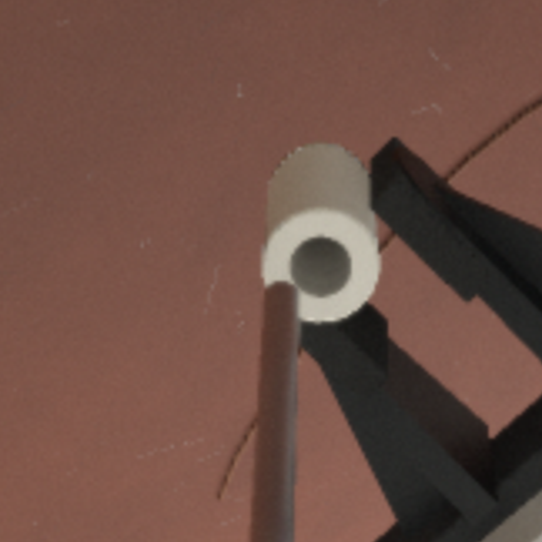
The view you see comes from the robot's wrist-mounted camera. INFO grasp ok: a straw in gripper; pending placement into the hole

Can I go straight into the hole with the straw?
No. Swing the straw's tail end 8.1° nearer to the camera, pivoting on its tip. Move the straw 5.4 mm to the right and 3.7 mm further from the camera. Then push it straight in.
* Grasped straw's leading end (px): (281, 297)
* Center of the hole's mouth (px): (320, 267)
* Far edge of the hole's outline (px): (319, 297)
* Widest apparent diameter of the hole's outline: 63 px
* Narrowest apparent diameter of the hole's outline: 60 px
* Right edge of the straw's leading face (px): (299, 297)
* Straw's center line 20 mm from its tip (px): (278, 378)
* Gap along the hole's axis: 21.4 mm
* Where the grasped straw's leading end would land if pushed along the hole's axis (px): (284, 242)
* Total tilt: 8.1°
